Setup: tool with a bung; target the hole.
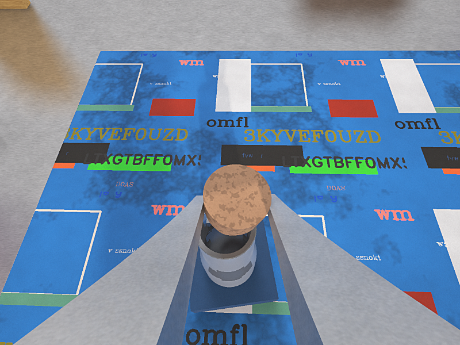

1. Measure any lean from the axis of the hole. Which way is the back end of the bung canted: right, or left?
It's canted right.

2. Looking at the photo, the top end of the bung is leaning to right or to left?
right

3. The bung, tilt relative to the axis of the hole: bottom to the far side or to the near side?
Far side

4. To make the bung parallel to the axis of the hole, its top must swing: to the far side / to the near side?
Far side

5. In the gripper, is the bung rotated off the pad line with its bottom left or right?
Left

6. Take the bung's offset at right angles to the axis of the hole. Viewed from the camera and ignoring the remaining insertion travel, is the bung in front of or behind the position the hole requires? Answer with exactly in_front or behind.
behind

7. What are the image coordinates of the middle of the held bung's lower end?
[230, 215]

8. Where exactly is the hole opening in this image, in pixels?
[225, 227]

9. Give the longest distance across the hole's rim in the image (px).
52

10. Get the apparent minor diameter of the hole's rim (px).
50

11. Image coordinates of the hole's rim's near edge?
[227, 253]

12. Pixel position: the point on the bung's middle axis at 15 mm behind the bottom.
[234, 204]

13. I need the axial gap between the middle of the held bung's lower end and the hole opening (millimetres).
7.8

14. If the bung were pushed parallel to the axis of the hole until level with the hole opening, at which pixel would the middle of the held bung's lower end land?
[231, 220]
